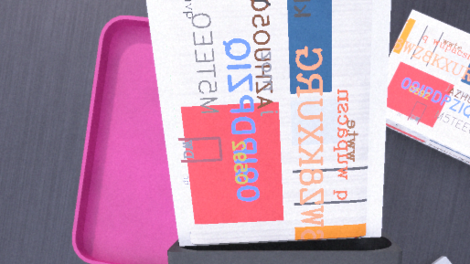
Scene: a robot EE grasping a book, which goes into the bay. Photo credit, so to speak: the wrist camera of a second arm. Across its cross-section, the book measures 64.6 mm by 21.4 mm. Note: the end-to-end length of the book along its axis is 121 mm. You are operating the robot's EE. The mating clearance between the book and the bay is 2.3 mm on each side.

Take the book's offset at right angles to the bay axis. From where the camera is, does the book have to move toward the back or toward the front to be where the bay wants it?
front

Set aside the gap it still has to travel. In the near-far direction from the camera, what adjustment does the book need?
Move it nearer the camera.

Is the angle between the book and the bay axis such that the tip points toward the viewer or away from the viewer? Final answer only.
away

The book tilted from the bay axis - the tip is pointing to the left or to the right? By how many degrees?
right, 2 degrees

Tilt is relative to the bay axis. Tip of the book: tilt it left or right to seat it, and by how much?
Left by 2°

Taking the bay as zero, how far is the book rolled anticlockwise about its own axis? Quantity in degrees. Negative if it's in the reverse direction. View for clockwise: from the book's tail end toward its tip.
+1

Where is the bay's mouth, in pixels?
(284, 241)

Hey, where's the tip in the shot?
(278, 230)

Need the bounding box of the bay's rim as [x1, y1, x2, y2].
[178, 232, 390, 250]

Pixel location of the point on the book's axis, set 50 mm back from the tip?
(270, 70)

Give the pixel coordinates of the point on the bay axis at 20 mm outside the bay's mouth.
(284, 180)

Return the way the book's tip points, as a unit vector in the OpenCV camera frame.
[0.05, 0.91, 0.40]

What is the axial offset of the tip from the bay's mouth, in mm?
3 mm

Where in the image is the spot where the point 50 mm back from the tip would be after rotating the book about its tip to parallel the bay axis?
(277, 71)

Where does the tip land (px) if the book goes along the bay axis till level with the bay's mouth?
(278, 239)
